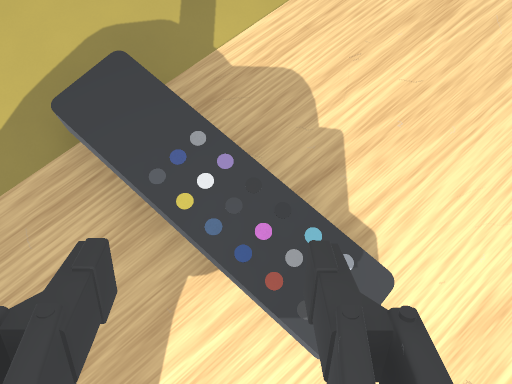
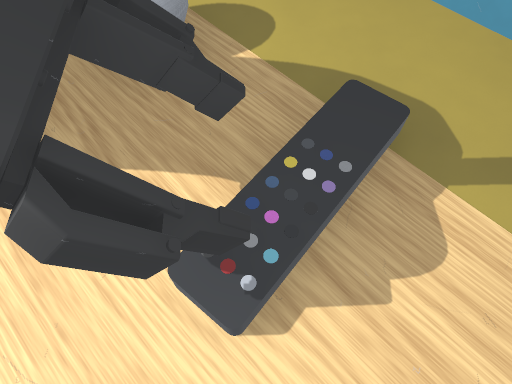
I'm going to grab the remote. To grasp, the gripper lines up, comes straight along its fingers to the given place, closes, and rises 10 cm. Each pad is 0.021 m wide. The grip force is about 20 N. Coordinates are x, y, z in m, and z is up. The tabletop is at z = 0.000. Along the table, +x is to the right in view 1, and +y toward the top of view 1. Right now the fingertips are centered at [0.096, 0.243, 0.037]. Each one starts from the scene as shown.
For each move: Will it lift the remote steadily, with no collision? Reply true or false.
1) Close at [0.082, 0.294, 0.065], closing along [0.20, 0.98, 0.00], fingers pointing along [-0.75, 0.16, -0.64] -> false
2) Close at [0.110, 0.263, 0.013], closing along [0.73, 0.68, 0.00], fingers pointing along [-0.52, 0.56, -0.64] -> true
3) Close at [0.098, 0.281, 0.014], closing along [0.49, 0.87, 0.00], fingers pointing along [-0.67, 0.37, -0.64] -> true
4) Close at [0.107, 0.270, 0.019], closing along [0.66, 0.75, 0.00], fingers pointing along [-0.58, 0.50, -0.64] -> true
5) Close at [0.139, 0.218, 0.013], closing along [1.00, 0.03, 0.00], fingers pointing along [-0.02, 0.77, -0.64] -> false
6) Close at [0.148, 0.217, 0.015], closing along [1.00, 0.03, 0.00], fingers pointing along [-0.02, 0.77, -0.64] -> false
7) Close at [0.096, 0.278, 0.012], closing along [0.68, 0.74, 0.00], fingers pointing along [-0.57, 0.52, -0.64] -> true
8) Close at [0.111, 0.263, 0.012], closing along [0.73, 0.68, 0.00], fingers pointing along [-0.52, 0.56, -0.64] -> true
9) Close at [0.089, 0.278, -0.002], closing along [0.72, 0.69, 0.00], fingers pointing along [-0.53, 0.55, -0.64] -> false
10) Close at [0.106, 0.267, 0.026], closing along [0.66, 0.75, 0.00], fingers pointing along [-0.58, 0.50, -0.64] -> false
